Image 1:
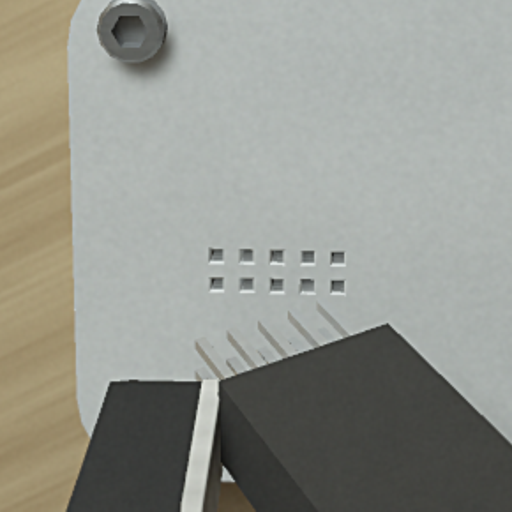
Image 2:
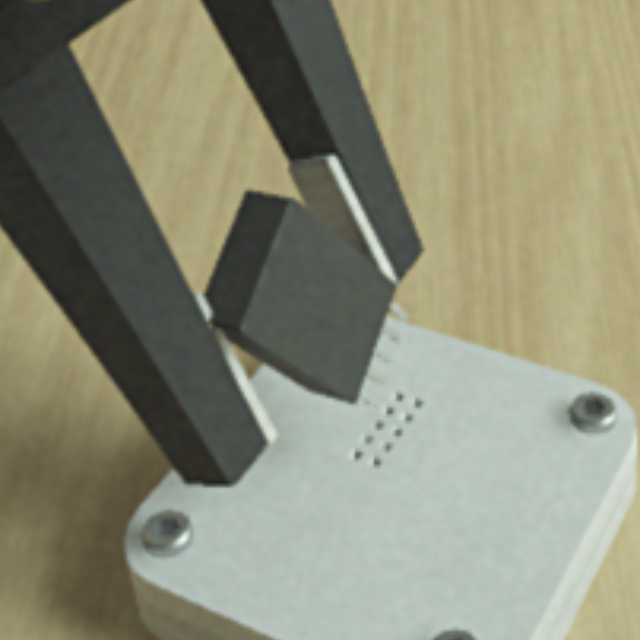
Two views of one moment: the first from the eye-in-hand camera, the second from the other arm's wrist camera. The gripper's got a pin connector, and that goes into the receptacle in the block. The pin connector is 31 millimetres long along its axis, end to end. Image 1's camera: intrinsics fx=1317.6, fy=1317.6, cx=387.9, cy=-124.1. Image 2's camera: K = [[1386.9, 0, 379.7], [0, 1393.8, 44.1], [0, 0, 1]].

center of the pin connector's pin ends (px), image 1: [261, 337]
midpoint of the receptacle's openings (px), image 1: [277, 271]
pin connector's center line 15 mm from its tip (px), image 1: [365, 458]
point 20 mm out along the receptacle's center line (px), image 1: [245, 404]
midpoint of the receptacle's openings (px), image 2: [387, 428]
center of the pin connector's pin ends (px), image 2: [380, 357]
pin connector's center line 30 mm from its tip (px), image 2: [247, 260]
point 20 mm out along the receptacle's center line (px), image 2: [374, 293]
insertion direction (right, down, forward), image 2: [0.07, 0.87, 0.49]
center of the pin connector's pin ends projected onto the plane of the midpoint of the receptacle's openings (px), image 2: [387, 428]
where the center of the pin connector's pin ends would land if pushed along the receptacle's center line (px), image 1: [277, 271]
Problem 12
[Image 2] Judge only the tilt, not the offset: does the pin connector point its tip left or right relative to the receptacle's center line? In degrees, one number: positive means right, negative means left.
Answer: +23
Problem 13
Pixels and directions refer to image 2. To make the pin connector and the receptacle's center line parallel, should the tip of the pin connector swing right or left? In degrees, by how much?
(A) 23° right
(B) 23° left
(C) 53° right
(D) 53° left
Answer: B
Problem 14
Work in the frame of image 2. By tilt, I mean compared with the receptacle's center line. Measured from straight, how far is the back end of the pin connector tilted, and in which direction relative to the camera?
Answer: 26°, toward the camera
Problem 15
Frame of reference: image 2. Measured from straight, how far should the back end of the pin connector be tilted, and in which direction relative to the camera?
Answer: 26°, away from the camera
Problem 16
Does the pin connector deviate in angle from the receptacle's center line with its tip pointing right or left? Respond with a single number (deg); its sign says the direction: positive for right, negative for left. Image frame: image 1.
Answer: -35
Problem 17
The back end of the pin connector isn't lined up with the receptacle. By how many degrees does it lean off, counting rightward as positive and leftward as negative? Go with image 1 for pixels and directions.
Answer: +35°
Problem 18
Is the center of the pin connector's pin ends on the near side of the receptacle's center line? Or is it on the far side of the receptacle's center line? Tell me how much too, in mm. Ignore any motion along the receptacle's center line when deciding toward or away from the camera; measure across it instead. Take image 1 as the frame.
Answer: 0 mm
